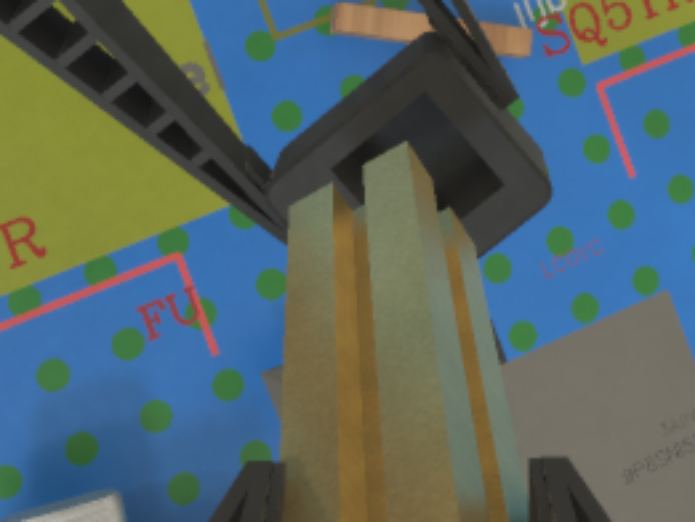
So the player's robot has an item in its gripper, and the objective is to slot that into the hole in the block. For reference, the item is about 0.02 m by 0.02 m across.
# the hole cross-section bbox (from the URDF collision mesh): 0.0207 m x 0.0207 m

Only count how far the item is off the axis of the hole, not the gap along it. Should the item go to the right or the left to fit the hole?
It should go to the right.
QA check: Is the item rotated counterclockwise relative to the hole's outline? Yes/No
No
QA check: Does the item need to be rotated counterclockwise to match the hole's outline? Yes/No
Yes
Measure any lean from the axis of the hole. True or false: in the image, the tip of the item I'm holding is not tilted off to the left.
False
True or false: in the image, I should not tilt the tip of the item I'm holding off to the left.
True
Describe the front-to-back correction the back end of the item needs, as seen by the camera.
Leaning toward the camera
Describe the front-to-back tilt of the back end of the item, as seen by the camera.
Leaning away from the camera
